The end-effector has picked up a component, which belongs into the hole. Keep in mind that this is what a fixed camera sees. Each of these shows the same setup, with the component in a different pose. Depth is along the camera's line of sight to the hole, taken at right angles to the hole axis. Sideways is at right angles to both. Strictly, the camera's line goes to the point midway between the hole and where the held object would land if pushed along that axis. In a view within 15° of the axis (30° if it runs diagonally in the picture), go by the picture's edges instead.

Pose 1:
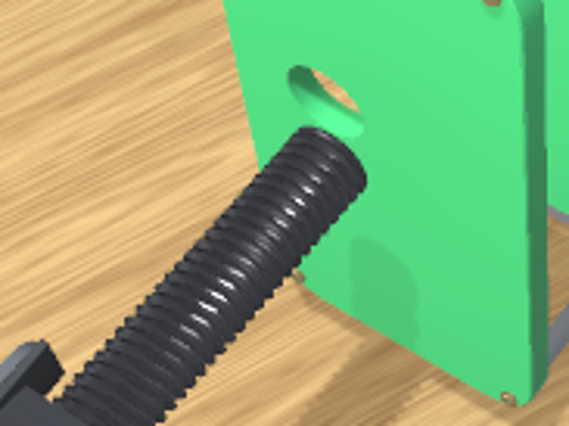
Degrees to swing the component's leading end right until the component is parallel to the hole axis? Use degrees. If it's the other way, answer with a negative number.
0

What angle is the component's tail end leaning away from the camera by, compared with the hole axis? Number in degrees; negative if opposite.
0

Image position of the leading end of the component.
[333, 157]

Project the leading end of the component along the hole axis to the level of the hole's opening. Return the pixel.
[377, 107]

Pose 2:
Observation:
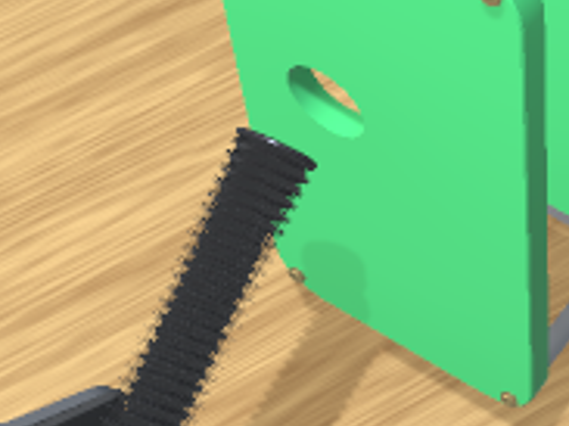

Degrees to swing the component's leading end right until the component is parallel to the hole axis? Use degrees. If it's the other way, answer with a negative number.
17

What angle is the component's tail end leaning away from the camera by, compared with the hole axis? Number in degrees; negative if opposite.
18

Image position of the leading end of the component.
[278, 145]

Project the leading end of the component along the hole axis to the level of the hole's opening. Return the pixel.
[324, 93]

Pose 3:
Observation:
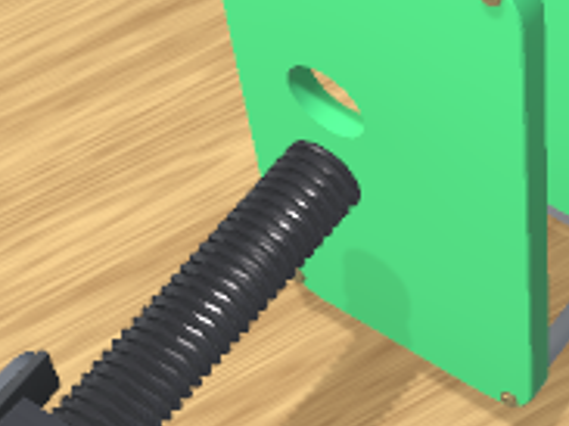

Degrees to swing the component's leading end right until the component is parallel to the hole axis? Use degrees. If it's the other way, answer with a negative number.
0

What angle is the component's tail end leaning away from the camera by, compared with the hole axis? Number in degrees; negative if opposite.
0

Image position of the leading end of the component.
[326, 171]

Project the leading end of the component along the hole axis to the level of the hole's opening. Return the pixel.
[370, 122]

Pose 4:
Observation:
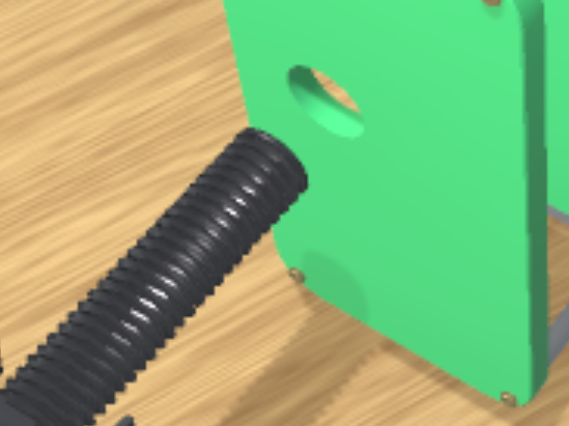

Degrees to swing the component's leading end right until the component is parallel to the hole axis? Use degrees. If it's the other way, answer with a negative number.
0

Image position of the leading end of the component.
[275, 158]

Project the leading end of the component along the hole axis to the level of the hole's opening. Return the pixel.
[325, 102]

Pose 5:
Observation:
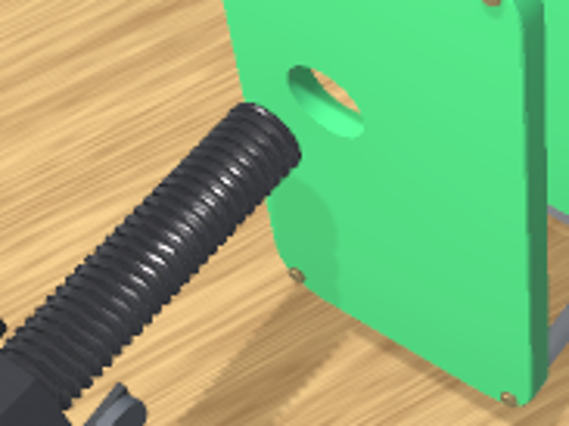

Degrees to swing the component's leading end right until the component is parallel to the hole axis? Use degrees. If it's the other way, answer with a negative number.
-1

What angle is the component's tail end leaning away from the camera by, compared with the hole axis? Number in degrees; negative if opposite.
-2

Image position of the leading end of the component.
[268, 133]

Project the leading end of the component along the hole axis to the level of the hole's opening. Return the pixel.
[298, 100]

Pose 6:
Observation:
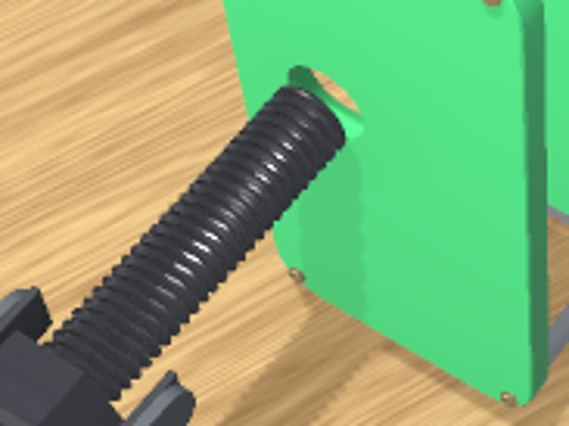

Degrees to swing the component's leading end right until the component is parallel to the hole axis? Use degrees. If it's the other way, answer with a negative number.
0

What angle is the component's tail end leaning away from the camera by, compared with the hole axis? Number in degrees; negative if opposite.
0

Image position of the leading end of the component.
[313, 115]

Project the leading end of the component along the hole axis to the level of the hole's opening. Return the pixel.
[325, 102]

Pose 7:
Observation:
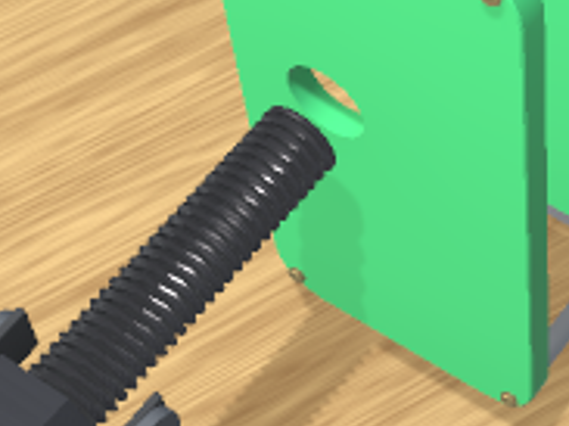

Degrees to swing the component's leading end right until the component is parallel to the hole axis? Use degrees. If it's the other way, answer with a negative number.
0

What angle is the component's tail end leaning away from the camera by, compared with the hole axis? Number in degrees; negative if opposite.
2

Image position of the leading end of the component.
[303, 135]

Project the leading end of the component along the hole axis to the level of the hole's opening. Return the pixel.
[325, 111]

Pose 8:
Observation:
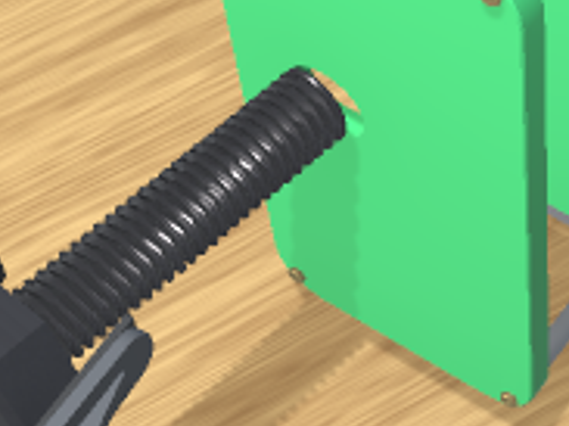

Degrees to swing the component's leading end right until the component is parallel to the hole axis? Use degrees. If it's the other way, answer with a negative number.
-8

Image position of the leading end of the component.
[317, 102]

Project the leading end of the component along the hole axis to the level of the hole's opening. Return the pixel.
[323, 95]
